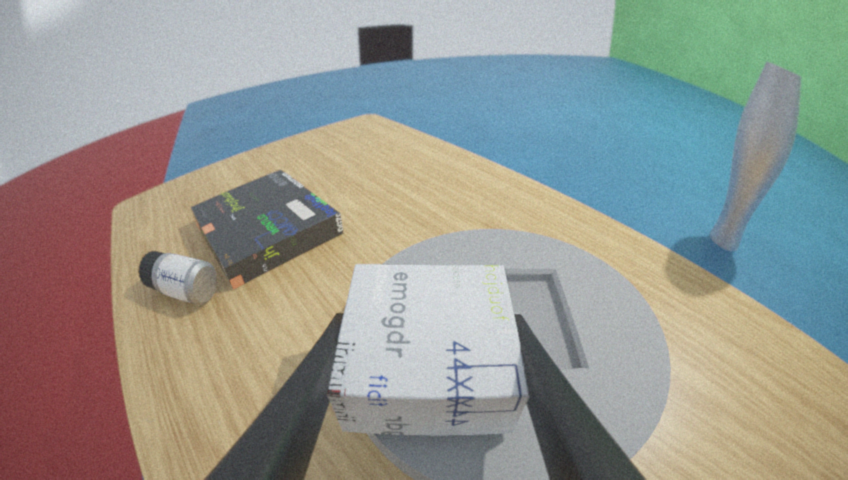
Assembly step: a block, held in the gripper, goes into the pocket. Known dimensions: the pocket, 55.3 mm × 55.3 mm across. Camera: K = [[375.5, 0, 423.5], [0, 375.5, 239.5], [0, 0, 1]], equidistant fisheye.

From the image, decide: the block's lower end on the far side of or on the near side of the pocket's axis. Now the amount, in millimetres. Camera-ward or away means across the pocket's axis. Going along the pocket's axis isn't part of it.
33.0 mm to the near side
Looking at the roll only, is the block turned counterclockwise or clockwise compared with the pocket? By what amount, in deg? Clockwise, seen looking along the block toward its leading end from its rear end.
0 degrees
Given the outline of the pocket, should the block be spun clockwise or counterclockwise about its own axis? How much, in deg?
0 degrees
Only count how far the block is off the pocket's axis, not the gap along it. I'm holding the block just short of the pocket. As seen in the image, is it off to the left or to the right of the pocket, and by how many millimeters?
To the left, 26.9 mm
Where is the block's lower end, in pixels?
[428, 367]
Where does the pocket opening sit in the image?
[505, 314]
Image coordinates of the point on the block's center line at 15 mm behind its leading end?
[428, 341]
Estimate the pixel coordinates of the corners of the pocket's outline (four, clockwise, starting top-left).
[439, 271], [552, 271], [583, 365], [441, 371]
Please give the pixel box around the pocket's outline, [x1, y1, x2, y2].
[439, 271, 583, 371]
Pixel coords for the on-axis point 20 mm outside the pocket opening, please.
[513, 280]
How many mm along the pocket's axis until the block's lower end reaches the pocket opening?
2.9 mm
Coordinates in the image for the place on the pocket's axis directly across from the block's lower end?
[506, 310]
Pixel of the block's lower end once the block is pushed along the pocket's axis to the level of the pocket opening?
[428, 371]
